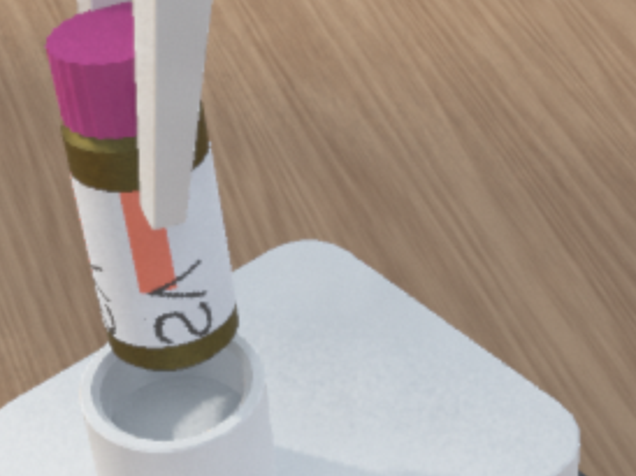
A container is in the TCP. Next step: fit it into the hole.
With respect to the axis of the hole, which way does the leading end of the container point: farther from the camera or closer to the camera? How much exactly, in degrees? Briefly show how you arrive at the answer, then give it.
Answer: If it were straight, the container would be seen about 47° from end-on
It's seen about 55° from end-on
Its back end leans 55 - 47 = 8° farther from the camera, so its leading end points closer to the camera
Final answer: 8° closer
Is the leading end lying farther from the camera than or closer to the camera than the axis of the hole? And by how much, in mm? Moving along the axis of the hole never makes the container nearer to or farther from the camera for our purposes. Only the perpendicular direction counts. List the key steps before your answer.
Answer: Leading end at (175, 338), hole at (171, 381)
Gap along the axis ≈ 2.6 mm
Pushed straight in, it lands at (177, 349)
Its miss has a component of 29.8 px farther from the camera
Scale that way ≈ 4.23 px/mm
Offset = 29.8 / 4.23 = 7.0 mm
Final answer: 7.0 mm farther
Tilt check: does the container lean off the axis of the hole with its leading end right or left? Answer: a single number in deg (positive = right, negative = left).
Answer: 1
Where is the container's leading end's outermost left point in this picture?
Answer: (122, 348)
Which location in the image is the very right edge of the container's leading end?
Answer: (228, 328)
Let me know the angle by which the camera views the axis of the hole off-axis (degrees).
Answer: 45
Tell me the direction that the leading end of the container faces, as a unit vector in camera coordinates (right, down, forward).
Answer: [0.15, 0.82, 0.55]
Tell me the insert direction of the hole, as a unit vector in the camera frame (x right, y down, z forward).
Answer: [0.12, 0.75, 0.65]
